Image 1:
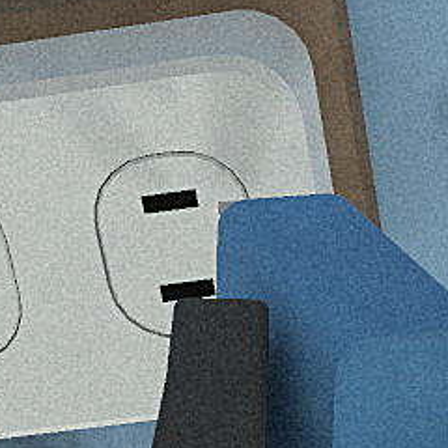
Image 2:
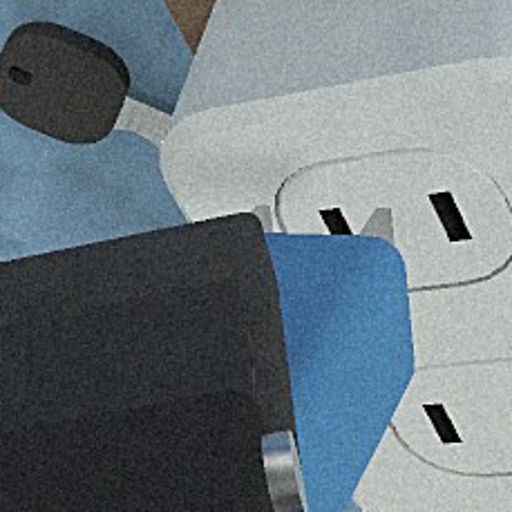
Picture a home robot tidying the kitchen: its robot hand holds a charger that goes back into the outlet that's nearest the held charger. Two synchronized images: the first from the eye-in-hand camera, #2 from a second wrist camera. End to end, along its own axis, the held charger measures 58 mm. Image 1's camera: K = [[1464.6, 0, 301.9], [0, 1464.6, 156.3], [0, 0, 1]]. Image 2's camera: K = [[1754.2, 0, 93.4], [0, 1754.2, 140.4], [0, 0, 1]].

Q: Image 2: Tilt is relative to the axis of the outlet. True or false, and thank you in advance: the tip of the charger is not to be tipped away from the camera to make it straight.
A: True

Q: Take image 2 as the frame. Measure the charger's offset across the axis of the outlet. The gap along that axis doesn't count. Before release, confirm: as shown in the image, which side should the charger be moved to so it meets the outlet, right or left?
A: Right

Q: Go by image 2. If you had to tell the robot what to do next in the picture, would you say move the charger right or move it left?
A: I'd say move it right.

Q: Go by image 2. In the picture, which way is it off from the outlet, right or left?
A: left

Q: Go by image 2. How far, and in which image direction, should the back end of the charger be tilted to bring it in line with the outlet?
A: 9° to the right

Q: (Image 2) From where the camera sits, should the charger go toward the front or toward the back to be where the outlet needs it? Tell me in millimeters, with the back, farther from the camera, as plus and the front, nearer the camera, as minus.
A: +7.4 mm

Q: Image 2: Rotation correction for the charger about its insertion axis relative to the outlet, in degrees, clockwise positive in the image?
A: -11

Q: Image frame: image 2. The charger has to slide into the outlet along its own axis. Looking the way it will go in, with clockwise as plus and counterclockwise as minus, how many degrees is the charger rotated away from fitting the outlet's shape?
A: +11°
